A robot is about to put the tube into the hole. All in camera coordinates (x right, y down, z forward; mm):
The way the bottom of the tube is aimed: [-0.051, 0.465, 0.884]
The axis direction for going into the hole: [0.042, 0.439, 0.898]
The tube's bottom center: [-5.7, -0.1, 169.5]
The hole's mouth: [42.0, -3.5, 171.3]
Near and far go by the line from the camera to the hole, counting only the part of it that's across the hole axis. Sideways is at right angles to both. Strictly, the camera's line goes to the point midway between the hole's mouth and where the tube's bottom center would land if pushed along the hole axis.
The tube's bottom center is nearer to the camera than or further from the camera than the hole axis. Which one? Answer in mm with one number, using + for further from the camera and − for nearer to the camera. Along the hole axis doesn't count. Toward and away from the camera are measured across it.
-11.1

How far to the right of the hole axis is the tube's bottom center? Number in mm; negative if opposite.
-46.5

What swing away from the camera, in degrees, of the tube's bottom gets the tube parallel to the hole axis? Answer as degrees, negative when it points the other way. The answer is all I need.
3

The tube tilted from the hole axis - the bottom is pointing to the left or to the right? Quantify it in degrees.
left, 5°
